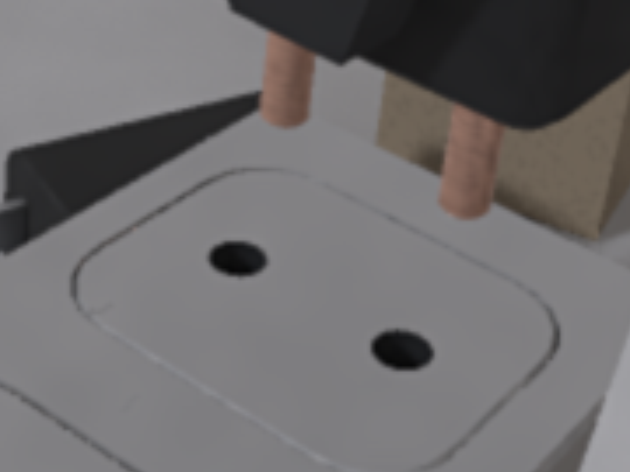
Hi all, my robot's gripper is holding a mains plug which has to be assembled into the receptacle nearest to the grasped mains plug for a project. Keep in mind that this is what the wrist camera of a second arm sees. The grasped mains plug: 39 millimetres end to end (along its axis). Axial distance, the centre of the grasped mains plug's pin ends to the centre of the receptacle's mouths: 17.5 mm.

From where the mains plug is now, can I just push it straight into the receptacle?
Not yet. Shift the mains plug 3.0 mm to the left and 2.2 mm further from the camera. Then slide it straight in.
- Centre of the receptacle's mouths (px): x=317, y=302
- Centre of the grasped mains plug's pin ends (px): x=370, y=161
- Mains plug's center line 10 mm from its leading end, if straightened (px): x=385, y=60
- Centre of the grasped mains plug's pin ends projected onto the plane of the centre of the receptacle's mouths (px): x=348, y=322
